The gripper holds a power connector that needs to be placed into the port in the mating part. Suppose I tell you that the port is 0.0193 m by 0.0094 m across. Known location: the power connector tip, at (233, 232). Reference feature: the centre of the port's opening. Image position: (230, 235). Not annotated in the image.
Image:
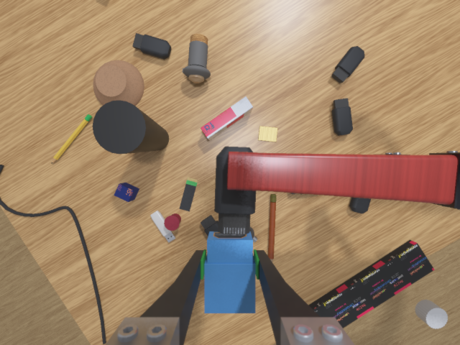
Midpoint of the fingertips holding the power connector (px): (227, 168)
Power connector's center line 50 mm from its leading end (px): (237, 148)
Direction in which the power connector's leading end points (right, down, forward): [-0.04, 1.00, 0.06]
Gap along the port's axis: 3.1 mm
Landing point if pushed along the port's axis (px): (233, 237)
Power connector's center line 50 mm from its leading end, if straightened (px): (233, 148)

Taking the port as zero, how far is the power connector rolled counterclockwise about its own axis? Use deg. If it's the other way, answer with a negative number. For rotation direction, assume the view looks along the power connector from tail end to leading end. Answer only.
2
